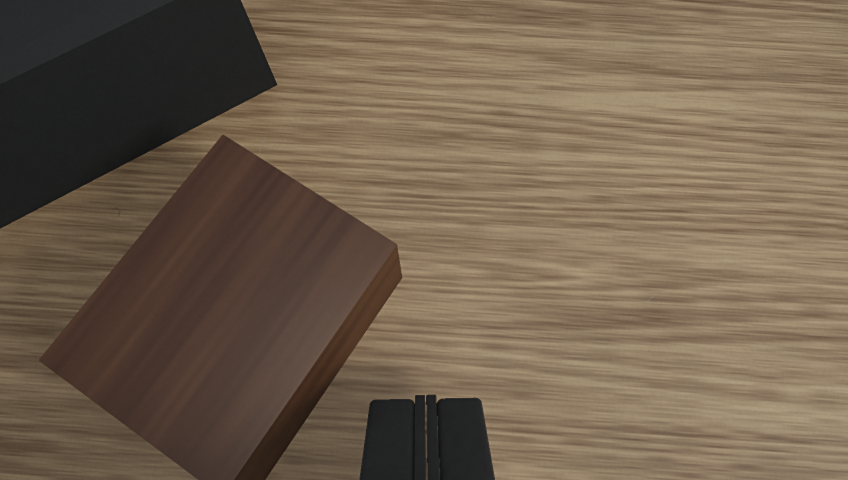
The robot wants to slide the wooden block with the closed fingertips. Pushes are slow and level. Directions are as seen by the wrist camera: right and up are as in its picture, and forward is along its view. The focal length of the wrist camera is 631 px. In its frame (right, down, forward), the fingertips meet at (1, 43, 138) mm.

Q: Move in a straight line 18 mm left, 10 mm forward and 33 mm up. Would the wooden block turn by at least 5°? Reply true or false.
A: true
